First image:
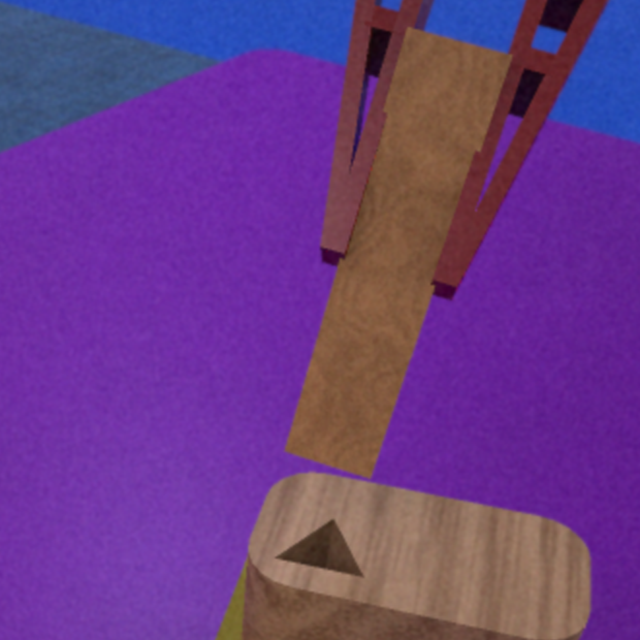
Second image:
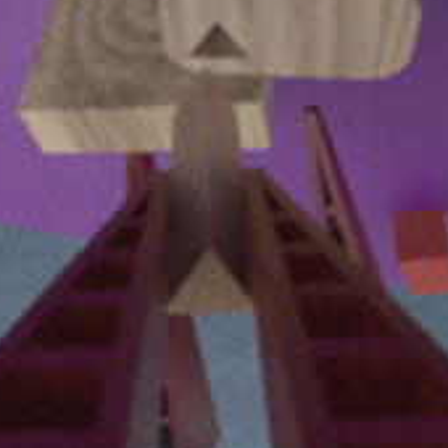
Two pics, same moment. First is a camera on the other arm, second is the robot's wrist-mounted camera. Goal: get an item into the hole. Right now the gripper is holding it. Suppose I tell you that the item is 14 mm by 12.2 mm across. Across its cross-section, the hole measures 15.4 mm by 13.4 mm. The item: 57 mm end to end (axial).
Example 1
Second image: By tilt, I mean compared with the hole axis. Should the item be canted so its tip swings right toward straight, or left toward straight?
Right
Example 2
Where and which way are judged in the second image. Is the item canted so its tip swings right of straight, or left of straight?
Left
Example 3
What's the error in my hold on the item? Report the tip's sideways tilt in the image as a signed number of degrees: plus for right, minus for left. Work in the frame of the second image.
-4°
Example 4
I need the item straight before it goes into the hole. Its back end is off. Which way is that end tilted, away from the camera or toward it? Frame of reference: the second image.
Toward the camera.
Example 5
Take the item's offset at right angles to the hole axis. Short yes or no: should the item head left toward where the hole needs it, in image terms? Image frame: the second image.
No
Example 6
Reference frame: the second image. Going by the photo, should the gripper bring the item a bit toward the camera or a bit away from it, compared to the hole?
A bit away from the camera, 2 mm.
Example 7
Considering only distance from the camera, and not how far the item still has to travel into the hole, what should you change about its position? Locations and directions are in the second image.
Move it farther from the camera
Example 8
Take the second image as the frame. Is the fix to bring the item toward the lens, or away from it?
Away from the lens, 2 mm.
